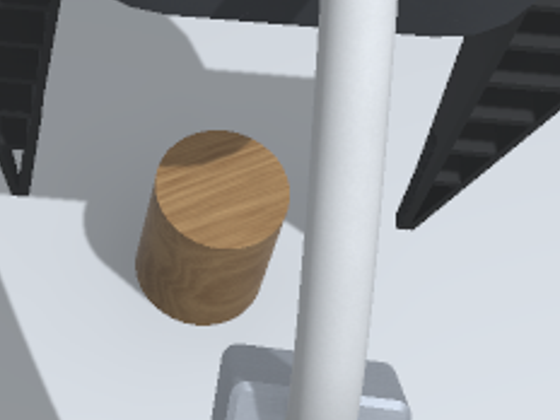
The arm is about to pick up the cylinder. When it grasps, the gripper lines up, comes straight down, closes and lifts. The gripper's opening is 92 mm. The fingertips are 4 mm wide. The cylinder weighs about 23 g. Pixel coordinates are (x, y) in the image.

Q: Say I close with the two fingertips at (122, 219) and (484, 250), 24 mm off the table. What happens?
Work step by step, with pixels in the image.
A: Way in: clear.
The fingers overlap it by 20 mm from their tips.
Width at the pads: 33 mm
Once gripped, the pads press on it head-on.
Weight: about 23 g
Center of mass: (210, 229), 1 mm horizontally from the middle of where it's gripped
The pads can hold that.
Answer: It's held firmly, and lifts cleanly.
